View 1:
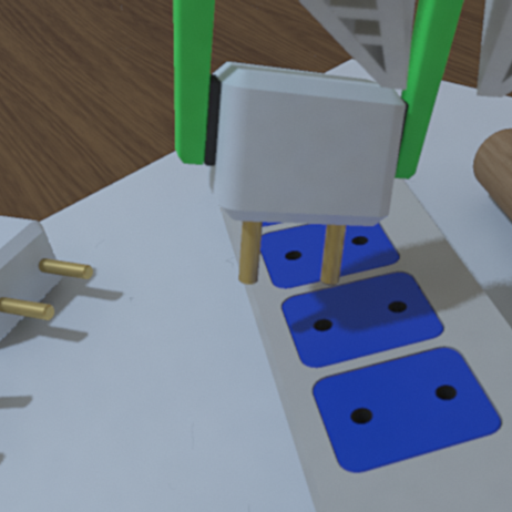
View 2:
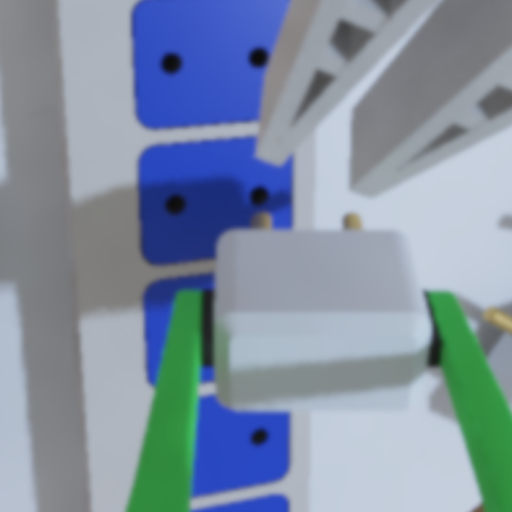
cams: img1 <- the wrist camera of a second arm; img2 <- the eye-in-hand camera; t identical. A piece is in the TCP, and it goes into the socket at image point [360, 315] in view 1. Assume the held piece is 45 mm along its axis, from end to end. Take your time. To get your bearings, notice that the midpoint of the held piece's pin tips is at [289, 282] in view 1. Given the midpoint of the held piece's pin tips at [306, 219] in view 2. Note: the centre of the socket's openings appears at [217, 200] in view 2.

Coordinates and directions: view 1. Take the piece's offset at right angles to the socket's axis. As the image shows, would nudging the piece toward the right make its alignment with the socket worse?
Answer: No
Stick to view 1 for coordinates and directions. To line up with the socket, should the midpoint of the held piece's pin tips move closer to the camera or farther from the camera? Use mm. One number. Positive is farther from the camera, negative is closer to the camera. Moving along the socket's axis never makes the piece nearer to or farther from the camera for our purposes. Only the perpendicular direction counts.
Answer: +2
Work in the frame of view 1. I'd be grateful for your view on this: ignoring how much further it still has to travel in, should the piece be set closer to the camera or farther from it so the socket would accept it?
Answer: farther
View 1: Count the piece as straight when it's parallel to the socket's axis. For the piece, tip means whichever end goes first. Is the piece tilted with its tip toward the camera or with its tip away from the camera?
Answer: It's tilted 17.0° with its tip toward the camera.
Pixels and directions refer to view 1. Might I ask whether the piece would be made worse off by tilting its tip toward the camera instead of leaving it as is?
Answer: Yes
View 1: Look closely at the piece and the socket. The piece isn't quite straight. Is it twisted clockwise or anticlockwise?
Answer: anticlockwise
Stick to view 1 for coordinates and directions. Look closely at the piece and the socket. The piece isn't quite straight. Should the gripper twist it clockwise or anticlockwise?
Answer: clockwise
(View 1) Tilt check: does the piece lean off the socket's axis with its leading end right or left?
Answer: left
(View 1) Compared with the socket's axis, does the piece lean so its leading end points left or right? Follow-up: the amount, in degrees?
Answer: left, 12.7°
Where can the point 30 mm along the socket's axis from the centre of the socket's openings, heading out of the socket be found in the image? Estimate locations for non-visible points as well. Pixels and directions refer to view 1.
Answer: [352, 209]
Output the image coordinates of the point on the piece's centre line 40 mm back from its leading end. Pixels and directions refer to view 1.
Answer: [307, 99]
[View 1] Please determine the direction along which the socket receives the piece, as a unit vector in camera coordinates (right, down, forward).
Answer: [0.04, 0.75, 0.66]
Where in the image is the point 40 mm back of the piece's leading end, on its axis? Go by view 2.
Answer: [319, 354]
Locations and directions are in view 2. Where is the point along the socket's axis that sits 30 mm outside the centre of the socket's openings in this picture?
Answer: [257, 254]
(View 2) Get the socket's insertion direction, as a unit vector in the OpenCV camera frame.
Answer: [-0.28, -0.28, 0.92]
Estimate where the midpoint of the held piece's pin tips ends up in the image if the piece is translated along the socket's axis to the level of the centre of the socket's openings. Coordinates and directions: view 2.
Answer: [285, 196]
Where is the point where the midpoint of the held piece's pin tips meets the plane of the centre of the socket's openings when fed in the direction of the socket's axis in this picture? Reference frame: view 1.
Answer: [296, 329]
